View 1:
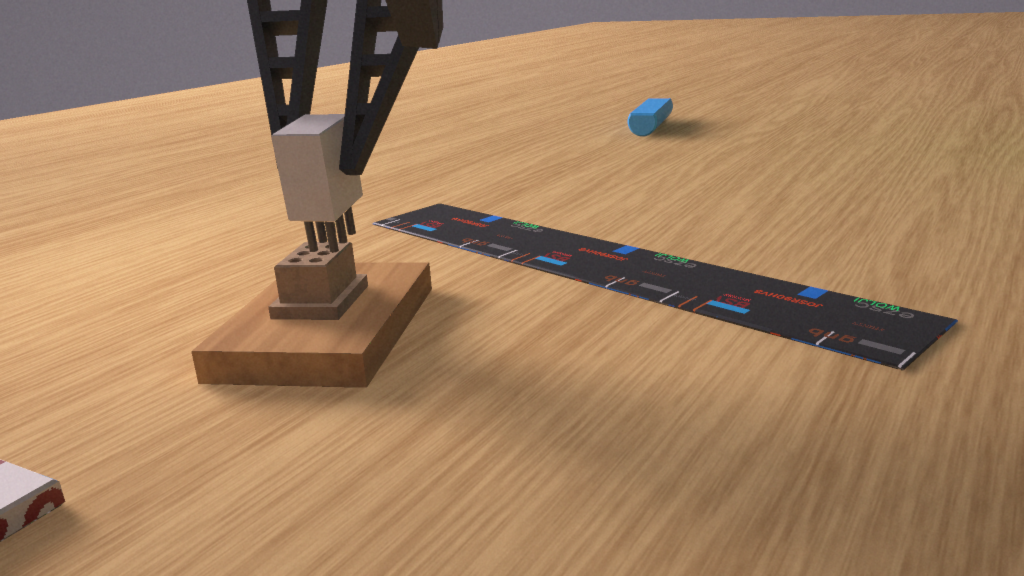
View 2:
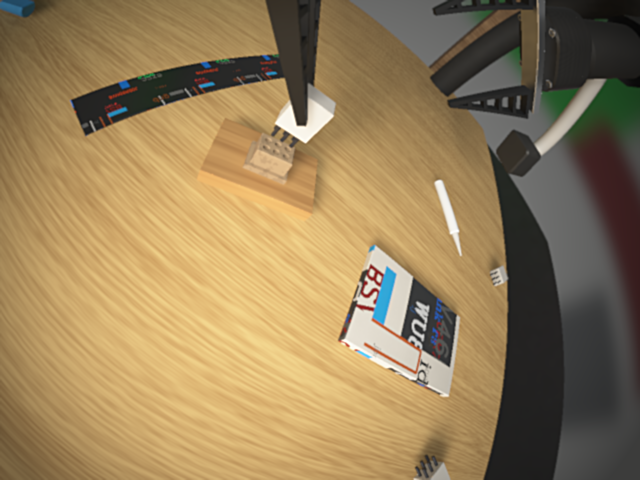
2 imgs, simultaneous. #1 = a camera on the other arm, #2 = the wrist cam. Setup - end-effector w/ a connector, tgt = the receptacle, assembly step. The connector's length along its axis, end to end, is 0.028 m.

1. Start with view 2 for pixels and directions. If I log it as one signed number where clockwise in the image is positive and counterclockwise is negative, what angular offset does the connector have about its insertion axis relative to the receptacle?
4°
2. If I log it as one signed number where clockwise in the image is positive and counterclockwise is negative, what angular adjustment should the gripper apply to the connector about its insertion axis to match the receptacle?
-4°
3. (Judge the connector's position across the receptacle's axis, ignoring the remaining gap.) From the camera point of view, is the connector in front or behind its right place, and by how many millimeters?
Behind, 5.3 mm
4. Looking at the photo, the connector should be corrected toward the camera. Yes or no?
Yes
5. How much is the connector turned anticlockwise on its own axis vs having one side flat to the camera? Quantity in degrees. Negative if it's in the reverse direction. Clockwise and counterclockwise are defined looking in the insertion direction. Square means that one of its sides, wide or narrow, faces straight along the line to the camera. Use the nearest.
+13
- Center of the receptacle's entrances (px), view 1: (314, 253)
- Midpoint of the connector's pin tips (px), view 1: (333, 241)
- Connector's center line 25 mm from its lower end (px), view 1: (314, 137)
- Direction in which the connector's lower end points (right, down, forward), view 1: [0.07, 0.89, 0.45]
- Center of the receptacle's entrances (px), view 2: (277, 148)
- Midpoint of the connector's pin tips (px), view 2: (283, 137)
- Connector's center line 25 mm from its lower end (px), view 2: (315, 102)
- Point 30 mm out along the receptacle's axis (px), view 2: (310, 102)
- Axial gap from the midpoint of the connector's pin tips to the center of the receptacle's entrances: 2.9 mm
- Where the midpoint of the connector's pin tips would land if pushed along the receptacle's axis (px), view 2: (280, 141)
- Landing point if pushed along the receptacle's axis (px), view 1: (334, 253)
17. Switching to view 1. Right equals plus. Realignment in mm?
-4.7 mm
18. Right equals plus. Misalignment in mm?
4.7 mm
